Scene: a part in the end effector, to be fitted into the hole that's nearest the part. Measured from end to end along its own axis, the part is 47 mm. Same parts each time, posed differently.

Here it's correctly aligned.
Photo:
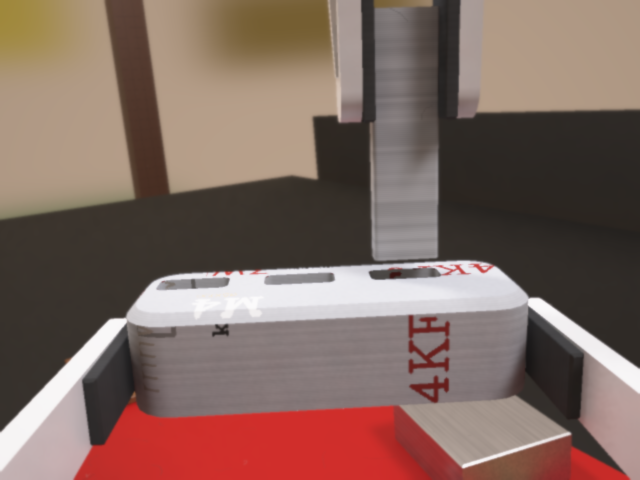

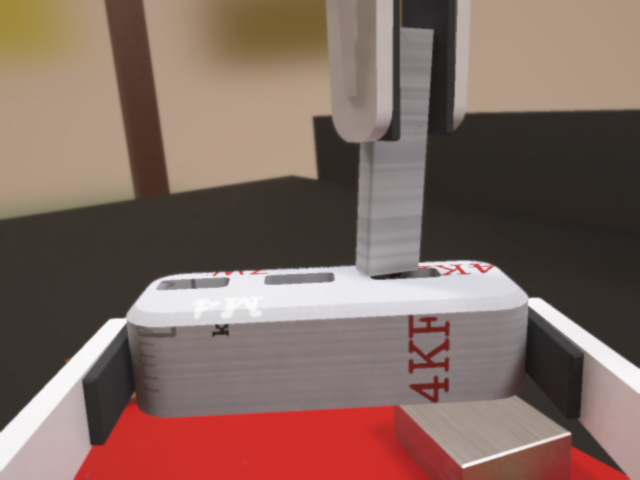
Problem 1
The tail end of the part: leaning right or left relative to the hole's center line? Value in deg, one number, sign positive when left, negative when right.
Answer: -3.3

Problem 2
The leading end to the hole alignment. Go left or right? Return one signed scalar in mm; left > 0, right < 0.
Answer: -3

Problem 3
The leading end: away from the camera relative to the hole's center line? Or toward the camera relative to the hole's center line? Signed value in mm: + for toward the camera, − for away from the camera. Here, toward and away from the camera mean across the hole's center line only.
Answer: -1

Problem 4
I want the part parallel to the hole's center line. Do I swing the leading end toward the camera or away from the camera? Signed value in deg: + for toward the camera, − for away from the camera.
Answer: 0.4

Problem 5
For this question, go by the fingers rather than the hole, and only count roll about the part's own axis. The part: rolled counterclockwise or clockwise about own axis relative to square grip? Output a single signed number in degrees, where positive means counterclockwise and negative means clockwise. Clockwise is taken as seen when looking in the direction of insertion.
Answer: -16.0
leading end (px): (387, 269)
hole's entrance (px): (404, 273)
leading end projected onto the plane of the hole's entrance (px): (387, 271)
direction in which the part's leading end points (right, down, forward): [-0.02, 0.97, 0.25]

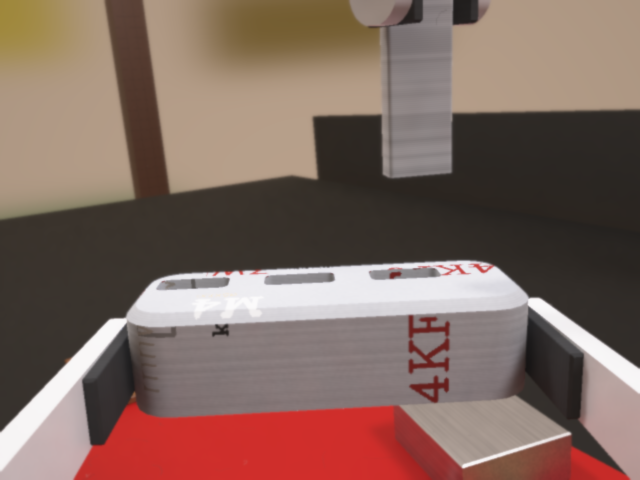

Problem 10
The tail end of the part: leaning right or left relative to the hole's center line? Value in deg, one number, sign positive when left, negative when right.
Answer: 0.4

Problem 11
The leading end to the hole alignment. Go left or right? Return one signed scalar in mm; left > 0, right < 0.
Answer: 2

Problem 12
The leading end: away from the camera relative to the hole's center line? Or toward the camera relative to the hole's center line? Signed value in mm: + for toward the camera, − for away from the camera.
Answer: 0

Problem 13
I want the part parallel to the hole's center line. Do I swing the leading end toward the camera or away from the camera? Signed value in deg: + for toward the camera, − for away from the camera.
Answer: 2.4
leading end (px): (416, 173)
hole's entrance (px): (404, 273)
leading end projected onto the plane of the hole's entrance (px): (416, 273)
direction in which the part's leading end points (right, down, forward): [0.05, 0.96, 0.28]
